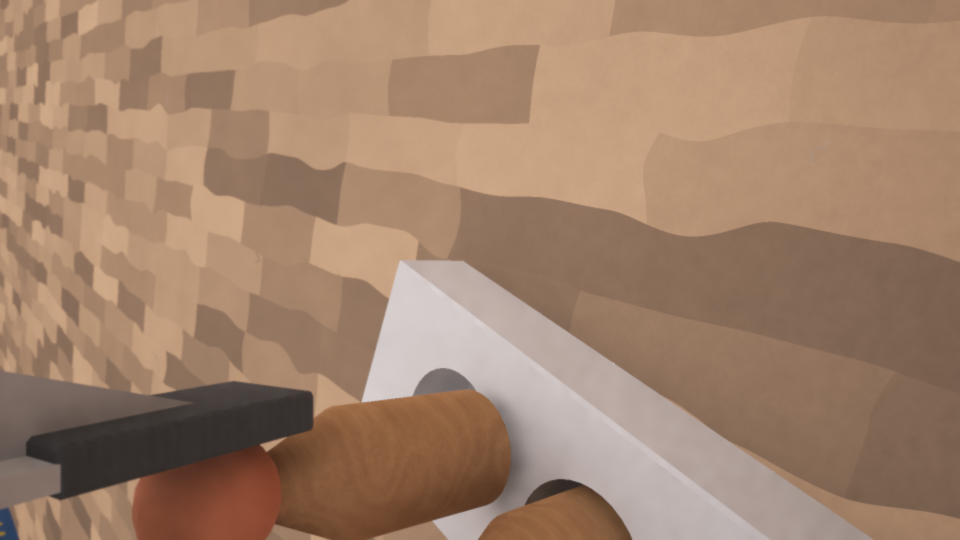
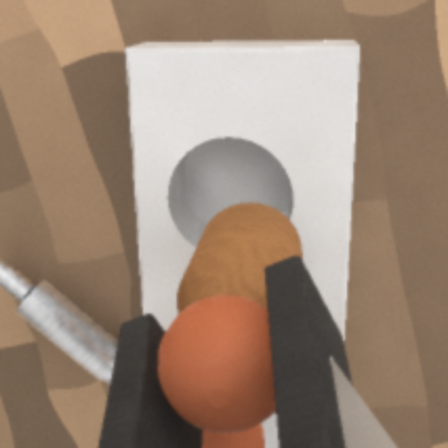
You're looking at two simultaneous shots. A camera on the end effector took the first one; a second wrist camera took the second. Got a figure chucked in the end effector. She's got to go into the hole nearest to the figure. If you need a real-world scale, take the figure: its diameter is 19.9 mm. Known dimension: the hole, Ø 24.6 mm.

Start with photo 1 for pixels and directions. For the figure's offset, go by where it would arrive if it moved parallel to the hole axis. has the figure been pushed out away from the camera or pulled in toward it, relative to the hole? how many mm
pulled in toward the camera, 9.8 mm
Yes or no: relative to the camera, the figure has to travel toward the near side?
No
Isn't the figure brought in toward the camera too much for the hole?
Yes
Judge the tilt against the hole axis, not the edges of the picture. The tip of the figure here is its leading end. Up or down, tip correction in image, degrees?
Up 2°
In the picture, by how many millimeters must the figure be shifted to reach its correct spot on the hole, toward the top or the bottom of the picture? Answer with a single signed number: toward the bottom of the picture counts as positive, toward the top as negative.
-3.4 mm
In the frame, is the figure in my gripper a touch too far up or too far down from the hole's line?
down
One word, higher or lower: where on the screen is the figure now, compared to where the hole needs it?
lower
